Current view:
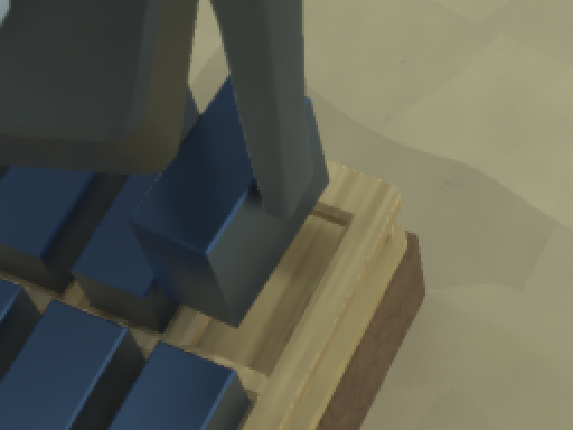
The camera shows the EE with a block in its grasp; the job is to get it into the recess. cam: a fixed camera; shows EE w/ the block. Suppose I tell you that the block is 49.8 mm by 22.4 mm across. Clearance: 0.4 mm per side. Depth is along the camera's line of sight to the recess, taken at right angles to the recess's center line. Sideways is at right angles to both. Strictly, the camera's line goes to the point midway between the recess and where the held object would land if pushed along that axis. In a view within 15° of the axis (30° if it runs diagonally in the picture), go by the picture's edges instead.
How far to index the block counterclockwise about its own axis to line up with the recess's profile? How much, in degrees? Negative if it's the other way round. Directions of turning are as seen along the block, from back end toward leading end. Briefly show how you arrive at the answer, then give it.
Across its leading end, its midline runs from (202, 311) to (294, 169)
Matched to the recess, that would run from (207, 313) to (289, 167)
So it's rolled about 3° clockwise
=> 3

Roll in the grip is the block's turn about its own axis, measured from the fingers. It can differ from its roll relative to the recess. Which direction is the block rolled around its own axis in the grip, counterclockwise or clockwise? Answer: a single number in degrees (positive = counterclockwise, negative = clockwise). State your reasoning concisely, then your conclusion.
Across its leading end, its midline runs from (202, 311) to (294, 169)
Square in the fingers, that would run from (207, 313) to (289, 167)
So it's rolled about 3° clockwise
=> -3

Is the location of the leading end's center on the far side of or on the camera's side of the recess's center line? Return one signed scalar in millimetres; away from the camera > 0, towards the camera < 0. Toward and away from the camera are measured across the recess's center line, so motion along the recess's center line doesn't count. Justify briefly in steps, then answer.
Leading end at (249, 238), recess at (269, 278)
Gap along the axis ≈ 11.2 mm
Pushed straight in, it lands at (256, 257)
Its miss has a component of 24.6 px away from the camera
Scale that way ≈ 3.17 px/mm
Offset = 24.6 / 3.17 = 7.8 mm
=> 7.8
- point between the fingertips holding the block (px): (236, 173)
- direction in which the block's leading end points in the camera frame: [-0.02, 0.48, 0.88]
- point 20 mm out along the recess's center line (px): (257, 245)
